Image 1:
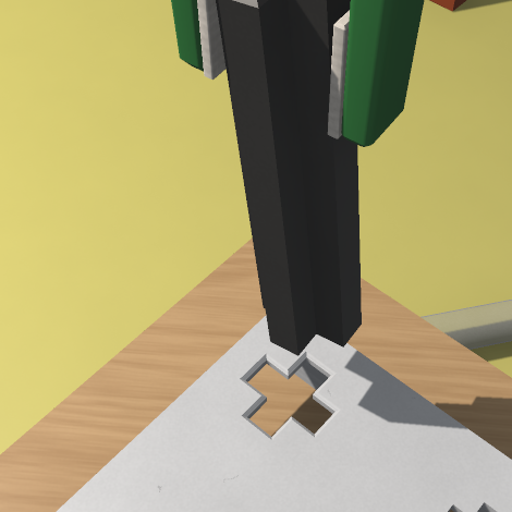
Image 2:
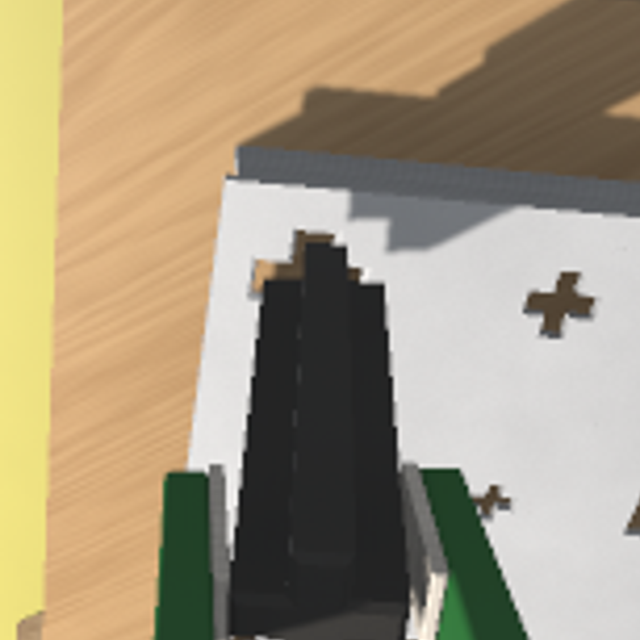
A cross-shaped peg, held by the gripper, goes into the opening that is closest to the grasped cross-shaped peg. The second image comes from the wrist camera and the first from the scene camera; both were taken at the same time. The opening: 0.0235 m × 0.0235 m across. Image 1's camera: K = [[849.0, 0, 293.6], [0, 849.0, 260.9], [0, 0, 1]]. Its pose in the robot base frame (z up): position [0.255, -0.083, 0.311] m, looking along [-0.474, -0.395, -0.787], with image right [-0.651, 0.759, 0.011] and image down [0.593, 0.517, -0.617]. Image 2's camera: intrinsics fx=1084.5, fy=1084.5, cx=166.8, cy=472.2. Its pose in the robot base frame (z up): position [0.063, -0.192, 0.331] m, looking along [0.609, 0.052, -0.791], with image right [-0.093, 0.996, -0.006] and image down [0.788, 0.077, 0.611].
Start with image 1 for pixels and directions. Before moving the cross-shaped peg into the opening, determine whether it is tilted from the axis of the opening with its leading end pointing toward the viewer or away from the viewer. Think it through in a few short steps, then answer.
If it were straight, the cross-shaped peg would be seen about 34° from end-on
It's seen about 39° from end-on
Its tail end leans 39 - 34 = 5° away from the viewer, so its leading end points toward the viewer
So: toward
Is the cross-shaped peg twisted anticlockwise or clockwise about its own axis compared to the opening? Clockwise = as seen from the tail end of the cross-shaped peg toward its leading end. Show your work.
Across its leading end, its midline runs from (277, 301) to (348, 336)
Matched to the opening, that would run from (279, 299) to (345, 339)
So it's rolled about 6° anticlockwise
So: anticlockwise
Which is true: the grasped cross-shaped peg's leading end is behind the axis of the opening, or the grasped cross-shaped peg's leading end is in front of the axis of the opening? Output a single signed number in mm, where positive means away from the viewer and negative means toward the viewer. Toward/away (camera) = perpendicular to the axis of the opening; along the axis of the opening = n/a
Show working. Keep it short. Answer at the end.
Image 1: leading end at (311, 318), opening at (289, 393)
Image 2: leading end at (321, 295), opening at (308, 283)
Let g be the gap along the axis, d the offset away from image 1's camera, and s the offset to the right in image 1
s ≈ 4.9 mm
In image 1 it looks 18.0 mm out along the axis: 0.49 g + 0.87 d - 0.02 s = 18.0
In image 2 it looks 2.9 mm out along the axis: 0.48 g - 0.83 d - 0.28 s = 2.9
Solving: g = 22.7 mm, d = 8.0 mm
So: +8.0
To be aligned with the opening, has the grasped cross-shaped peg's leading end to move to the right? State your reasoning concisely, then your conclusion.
Leading end at (311, 318), opening at (289, 393)
Gap along the axis ≈ 22.8 mm
Pushed straight in, it lands at (309, 367)
Its miss has a component of 18.9 px to the right
Scale that way ≈ 3.84 px/mm
Offset = 18.9 / 3.84 = 4.9 mm
So: no
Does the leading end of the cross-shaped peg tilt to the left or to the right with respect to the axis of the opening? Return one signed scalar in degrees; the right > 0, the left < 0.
+5
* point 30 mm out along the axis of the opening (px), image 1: (290, 329)
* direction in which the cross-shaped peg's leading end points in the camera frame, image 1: [0.07, 0.68, 0.73]
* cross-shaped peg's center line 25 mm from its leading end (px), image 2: (320, 360)
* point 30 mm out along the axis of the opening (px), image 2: (323, 356)
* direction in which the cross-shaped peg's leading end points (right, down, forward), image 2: [0.12, -0.59, 0.80]
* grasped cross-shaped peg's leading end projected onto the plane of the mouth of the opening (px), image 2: (310, 244)
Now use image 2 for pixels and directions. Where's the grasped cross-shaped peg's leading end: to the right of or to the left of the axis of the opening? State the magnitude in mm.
2.2 mm right
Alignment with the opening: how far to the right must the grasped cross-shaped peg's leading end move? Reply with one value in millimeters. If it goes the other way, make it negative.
-2.2
